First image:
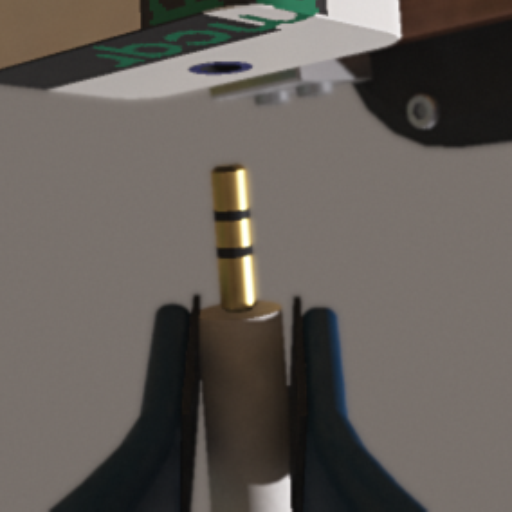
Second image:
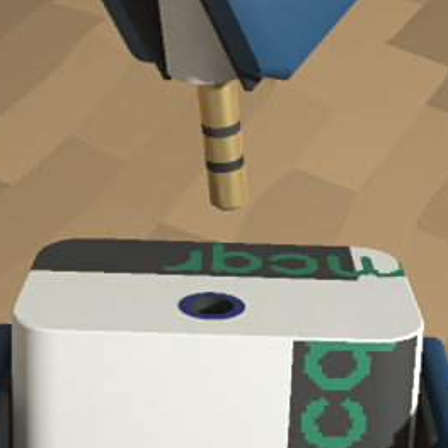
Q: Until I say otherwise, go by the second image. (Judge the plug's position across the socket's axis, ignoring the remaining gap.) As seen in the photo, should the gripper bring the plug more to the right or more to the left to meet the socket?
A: It should bring it more to the left.
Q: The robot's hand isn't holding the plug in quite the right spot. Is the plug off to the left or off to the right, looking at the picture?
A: It's off to the right.
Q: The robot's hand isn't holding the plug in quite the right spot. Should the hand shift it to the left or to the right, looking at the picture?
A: It should shift it to the left.
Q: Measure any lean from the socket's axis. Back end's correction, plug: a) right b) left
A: a
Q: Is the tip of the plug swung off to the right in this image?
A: Yes.
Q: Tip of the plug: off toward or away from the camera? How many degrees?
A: Away, 10°
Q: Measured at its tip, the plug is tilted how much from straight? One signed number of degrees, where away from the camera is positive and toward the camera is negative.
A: +10°
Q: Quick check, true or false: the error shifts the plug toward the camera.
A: False
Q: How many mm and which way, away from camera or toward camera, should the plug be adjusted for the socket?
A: 1.0 mm toward the camera.
